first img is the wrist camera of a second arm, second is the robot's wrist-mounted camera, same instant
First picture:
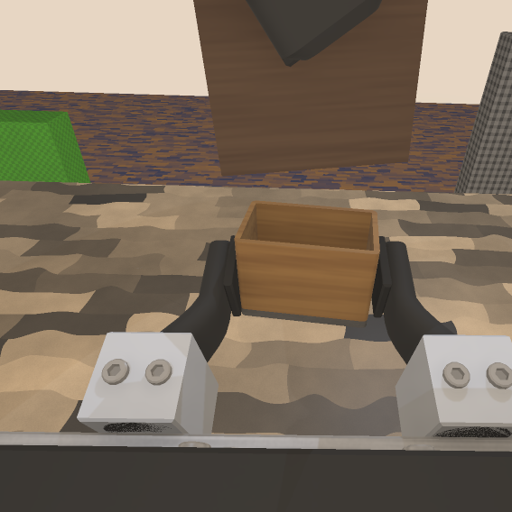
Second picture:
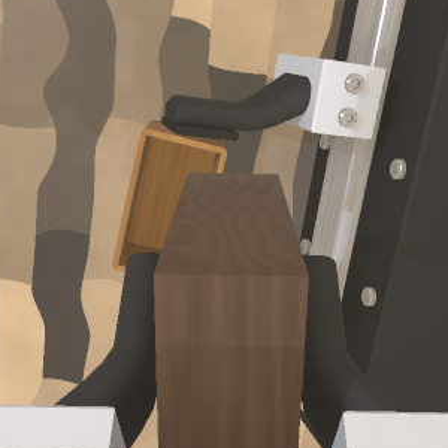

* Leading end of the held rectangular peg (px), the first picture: (309, 151)
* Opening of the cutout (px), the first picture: (309, 224)
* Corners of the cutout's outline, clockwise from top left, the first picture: (256, 203), (371, 212), (373, 250), (240, 238)
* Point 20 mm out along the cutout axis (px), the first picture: (313, 150)
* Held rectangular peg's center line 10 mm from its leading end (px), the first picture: (308, 95)
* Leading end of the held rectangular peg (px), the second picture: (231, 251)
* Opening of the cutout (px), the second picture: (168, 210)
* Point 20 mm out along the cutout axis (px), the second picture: (164, 231)
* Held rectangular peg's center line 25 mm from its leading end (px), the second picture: (230, 302)
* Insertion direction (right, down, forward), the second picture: [-0.05, -0.28, 0.96]
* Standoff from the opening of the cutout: 25 mm
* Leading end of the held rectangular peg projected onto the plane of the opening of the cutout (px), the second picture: (226, 222)
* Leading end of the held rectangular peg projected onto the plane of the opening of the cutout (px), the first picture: (305, 257)

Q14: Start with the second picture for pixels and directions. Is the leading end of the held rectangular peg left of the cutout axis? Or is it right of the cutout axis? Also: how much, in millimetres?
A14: 14 mm right

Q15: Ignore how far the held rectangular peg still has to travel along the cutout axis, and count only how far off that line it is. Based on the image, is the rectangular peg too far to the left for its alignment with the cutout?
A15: No

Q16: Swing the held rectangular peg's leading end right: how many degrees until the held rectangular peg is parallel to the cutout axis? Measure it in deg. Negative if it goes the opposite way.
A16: -3

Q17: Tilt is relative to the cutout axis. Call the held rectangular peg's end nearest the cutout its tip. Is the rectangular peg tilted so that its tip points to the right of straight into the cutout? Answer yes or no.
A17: yes

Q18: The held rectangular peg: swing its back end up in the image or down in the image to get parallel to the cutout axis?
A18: Up

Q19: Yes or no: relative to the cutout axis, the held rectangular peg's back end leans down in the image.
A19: Yes

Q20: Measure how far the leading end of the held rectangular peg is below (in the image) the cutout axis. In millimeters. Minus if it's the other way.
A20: +3

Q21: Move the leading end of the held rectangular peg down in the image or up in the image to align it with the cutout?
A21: Up

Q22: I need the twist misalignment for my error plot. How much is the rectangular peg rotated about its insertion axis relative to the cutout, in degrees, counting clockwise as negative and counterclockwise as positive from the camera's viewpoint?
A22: 13°

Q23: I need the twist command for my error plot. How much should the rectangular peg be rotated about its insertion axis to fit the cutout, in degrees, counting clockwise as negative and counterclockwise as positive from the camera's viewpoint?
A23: -13°

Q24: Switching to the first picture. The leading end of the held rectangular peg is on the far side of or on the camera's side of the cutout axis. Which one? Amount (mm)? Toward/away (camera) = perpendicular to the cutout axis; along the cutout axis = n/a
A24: 14 mm to the camera's side

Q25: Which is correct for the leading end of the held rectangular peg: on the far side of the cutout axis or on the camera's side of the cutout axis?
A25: Camera's side

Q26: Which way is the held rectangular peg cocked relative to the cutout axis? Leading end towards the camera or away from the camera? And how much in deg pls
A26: 3° towards

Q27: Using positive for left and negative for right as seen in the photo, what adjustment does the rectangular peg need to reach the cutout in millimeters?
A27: -1 mm

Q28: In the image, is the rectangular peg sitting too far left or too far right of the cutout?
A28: Left
